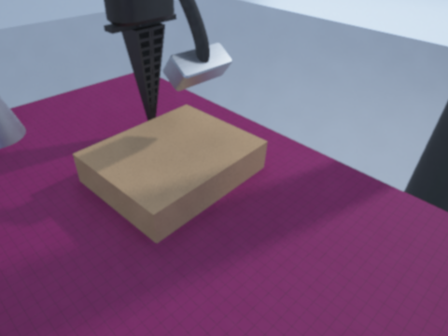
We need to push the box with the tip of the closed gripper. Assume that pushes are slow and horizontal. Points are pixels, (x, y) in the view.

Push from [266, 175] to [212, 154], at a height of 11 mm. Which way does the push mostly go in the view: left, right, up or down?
left

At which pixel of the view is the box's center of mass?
[174, 161]

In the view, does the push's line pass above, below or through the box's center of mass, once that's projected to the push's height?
Above it

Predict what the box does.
It slides, and turns counterclockwise by about 20° (seen from above).
